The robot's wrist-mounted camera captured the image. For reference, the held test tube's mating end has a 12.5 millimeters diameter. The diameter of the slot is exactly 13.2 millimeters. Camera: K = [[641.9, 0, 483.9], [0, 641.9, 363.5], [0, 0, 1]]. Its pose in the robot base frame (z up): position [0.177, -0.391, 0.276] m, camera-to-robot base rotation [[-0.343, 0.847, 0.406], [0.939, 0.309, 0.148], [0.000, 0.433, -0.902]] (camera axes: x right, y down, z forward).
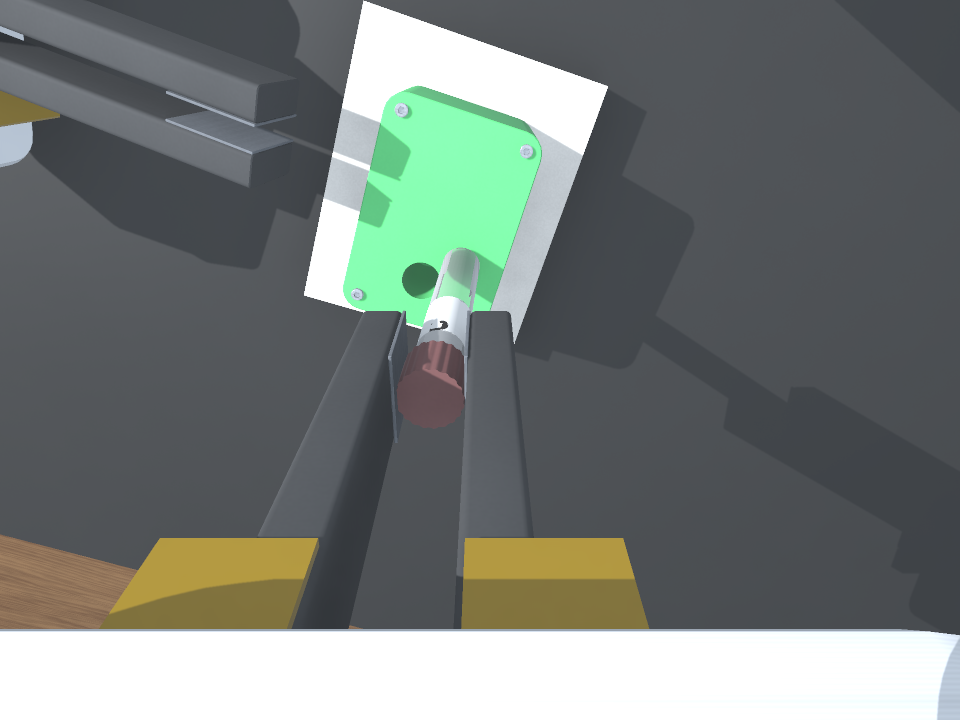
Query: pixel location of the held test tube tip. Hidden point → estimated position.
(461, 264)

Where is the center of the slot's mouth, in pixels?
(421, 280)

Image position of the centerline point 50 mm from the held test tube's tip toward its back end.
(446, 327)

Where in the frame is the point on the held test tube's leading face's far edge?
(458, 279)

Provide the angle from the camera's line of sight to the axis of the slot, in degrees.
19 degrees

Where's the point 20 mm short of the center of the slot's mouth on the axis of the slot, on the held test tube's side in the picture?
(415, 300)

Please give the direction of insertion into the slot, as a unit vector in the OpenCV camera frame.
[0.00, -0.43, 0.90]

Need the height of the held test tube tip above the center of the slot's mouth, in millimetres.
0.6 mm

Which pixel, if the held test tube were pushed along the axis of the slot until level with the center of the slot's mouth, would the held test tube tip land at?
(461, 263)

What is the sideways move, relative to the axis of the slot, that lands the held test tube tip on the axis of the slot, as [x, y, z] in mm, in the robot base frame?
[10.6, -11.1, 0.0]

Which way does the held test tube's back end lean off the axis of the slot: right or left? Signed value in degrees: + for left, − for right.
+2

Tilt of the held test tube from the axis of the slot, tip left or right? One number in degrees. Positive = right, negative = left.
+2

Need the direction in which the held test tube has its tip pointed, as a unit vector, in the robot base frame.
[-0.07, 0.03, -1.00]

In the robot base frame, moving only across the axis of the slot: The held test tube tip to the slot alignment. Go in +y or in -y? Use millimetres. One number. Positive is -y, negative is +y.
+11.1

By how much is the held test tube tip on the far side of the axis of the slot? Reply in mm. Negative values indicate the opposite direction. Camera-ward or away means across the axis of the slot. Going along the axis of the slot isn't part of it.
-9.0

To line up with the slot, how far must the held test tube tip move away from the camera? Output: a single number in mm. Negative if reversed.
+9.0

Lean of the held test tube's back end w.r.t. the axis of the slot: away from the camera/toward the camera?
away

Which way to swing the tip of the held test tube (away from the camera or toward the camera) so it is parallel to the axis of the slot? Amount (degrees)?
away, 4 degrees

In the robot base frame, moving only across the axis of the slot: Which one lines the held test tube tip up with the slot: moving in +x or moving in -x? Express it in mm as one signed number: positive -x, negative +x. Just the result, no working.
-10.6

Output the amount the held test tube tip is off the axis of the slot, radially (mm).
15.3 mm
